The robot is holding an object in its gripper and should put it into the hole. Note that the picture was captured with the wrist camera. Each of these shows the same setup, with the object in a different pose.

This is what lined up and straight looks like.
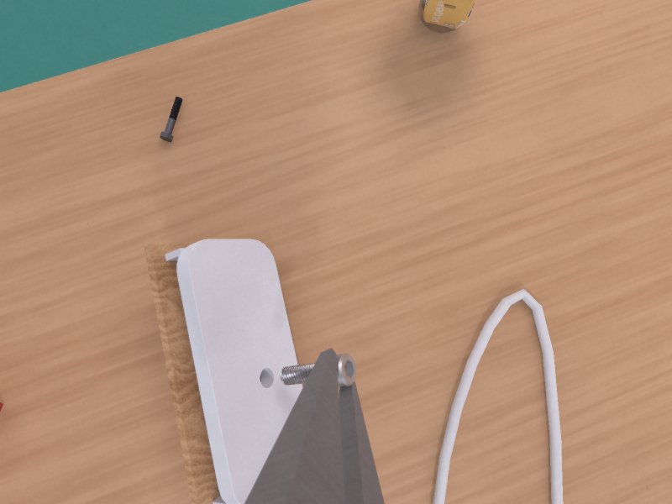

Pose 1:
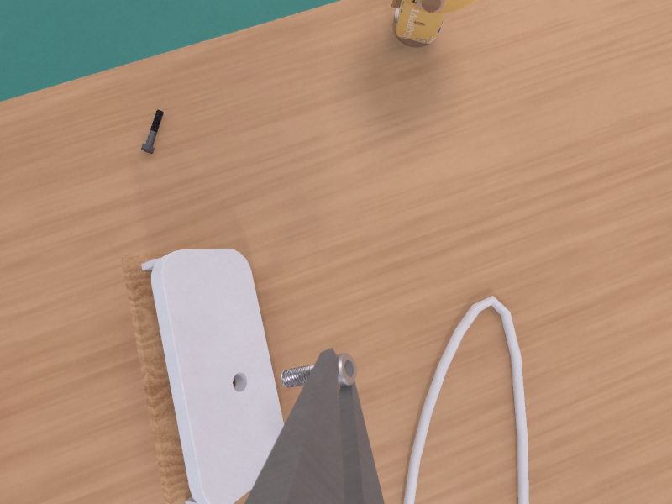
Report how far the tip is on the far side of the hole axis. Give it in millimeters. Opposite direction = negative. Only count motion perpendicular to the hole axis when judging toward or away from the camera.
1.5
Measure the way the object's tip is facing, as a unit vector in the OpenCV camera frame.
[-0.82, 0.28, 0.51]

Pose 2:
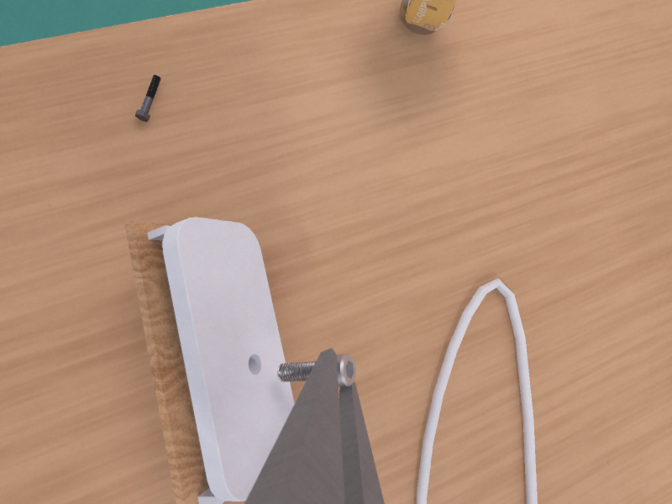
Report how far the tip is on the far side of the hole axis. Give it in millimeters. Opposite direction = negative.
5.4
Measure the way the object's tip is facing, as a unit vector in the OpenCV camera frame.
[-0.87, 0.17, 0.46]

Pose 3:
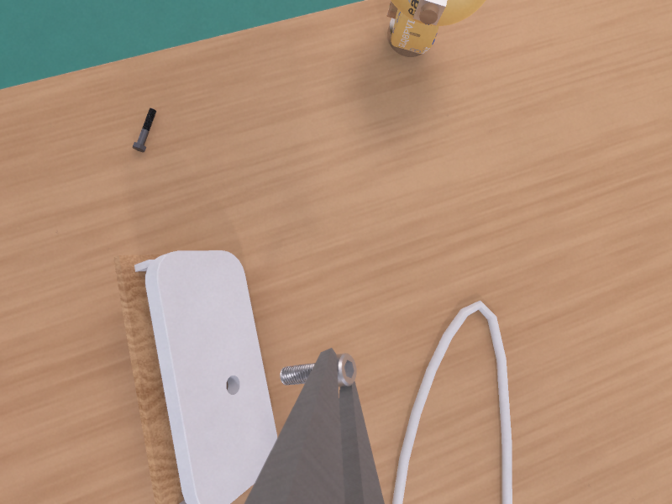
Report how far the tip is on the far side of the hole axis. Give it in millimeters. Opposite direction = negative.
1.5
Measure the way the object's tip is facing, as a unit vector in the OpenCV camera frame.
[-0.83, 0.24, 0.51]
